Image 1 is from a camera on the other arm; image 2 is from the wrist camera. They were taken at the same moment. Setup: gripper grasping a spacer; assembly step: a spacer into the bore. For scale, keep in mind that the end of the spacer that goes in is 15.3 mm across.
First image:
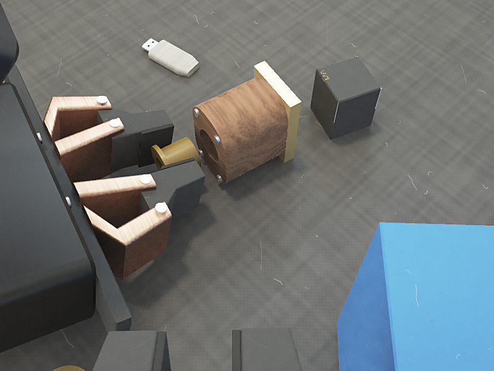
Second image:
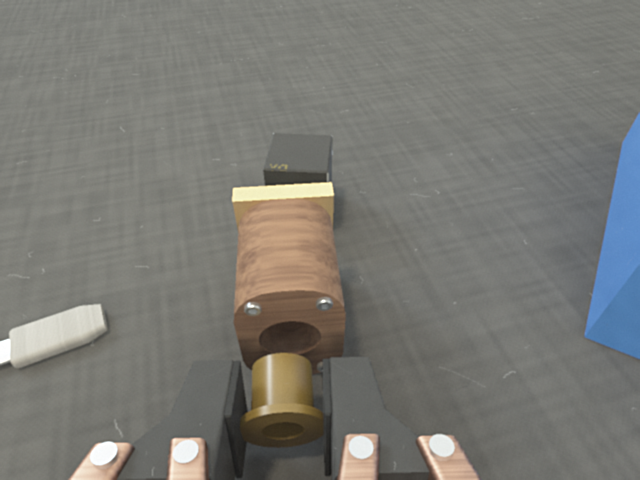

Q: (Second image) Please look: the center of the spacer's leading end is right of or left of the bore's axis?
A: Left

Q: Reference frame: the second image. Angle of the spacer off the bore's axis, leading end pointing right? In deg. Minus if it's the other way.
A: +1

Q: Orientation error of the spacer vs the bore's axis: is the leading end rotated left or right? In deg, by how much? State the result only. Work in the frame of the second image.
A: 1° right

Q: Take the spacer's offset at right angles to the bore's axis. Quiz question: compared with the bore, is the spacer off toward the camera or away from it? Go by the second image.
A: Away from it

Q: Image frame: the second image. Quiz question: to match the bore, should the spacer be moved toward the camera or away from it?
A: Toward it
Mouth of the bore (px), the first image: [209, 146]
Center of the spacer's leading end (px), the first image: [193, 152]
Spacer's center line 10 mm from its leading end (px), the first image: [173, 161]
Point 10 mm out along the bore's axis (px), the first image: [190, 155]
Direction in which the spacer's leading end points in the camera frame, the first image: [0.85, -0.44, 0.29]
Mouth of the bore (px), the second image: [290, 339]
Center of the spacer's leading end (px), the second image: [282, 368]
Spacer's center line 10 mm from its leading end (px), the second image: [282, 405]
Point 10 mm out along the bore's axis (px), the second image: [291, 373]
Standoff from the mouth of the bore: 7 mm
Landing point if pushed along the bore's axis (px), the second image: [281, 344]
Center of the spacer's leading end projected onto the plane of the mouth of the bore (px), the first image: [206, 145]
